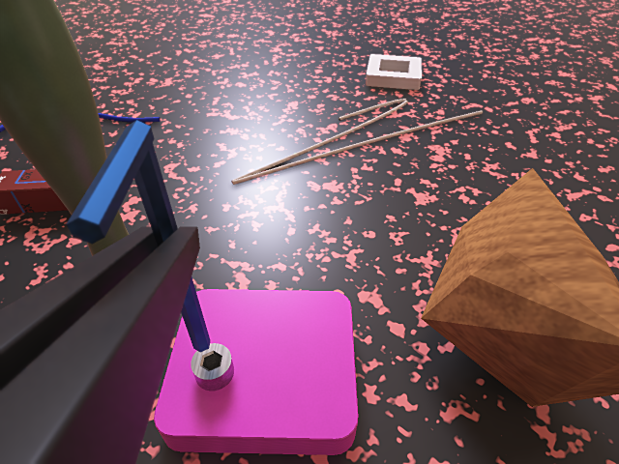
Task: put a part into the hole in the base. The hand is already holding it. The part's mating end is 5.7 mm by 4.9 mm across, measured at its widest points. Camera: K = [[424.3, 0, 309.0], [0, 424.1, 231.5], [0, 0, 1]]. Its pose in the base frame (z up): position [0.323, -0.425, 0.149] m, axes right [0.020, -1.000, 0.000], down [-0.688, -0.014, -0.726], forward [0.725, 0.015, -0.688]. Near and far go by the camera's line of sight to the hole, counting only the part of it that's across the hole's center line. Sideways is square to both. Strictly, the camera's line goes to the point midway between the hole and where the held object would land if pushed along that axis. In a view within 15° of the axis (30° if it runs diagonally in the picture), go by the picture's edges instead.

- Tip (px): [202, 345]
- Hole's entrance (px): [211, 360]
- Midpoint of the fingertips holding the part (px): [172, 235]
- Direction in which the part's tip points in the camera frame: [0.00, 0.73, 0.69]
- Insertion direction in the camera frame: [0.00, 0.73, 0.69]
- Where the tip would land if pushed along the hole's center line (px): [206, 357]

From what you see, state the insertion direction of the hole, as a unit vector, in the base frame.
[0.00, 0.00, -1.00]

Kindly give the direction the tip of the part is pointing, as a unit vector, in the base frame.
[0.00, 0.00, -1.00]

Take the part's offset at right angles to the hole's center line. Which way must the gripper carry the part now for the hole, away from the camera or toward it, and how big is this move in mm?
Toward the camera, 1.9 mm.

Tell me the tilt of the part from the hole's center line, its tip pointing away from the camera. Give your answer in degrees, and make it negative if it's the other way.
0
